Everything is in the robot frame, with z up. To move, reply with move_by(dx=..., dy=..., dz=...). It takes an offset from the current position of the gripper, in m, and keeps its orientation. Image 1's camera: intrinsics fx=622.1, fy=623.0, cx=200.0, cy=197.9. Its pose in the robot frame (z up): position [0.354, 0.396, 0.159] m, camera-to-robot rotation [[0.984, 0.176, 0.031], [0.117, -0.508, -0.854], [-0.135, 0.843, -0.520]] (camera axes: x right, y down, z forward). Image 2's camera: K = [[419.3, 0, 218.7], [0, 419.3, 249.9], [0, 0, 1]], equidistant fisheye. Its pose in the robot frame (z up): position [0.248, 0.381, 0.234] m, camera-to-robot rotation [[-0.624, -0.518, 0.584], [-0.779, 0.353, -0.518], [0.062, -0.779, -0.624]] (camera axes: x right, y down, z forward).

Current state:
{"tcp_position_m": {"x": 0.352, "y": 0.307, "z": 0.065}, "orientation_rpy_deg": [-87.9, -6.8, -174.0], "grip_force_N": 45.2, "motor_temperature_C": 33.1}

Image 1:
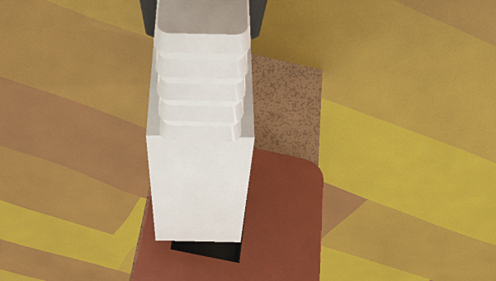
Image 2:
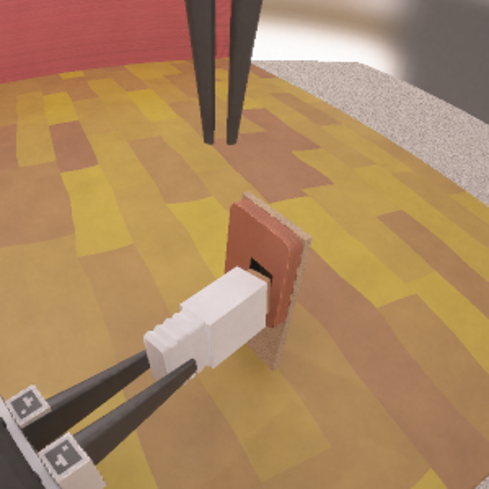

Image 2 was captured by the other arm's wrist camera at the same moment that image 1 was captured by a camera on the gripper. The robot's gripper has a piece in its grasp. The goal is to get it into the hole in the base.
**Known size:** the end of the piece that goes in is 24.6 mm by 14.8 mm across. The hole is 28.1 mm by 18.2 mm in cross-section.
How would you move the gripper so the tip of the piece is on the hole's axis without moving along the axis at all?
move_by(dx=0.004, dy=0.000, dz=0.000)

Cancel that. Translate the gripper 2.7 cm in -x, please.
move_by(dx=-0.027, dy=0.000, dz=0.000)
